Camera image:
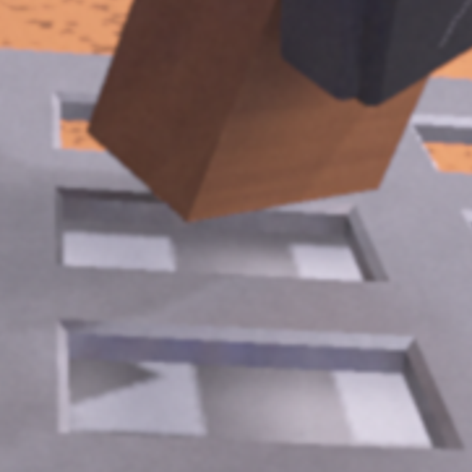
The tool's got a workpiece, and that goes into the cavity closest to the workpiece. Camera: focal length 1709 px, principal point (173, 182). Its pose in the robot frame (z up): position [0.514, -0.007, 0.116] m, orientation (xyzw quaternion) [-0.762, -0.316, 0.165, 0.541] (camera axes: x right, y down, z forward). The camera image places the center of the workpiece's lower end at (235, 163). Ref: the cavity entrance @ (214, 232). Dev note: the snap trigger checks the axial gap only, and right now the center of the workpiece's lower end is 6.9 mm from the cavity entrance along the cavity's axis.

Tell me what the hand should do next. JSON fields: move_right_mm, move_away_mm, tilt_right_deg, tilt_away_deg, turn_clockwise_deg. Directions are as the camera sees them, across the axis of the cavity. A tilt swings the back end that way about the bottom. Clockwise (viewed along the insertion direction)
{"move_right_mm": -1.2, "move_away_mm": 0.4, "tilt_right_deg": -14, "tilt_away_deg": 6, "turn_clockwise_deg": 39}
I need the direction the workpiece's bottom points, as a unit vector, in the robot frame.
[-0.26, -0.06, -0.96]
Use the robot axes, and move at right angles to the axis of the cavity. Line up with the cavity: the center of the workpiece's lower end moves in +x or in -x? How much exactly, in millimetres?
-x, 1 mm
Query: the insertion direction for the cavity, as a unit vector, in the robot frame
[0.00, 0.00, -1.00]
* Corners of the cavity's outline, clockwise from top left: (63, 190), (348, 206), (379, 277), (65, 261)
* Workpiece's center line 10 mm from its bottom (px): (275, 65)
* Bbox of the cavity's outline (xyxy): [63, 190, 379, 277]
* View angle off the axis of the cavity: 67 deg
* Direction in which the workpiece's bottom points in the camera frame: [-0.32, 0.83, 0.45]
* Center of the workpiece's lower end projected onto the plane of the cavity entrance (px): (227, 235)
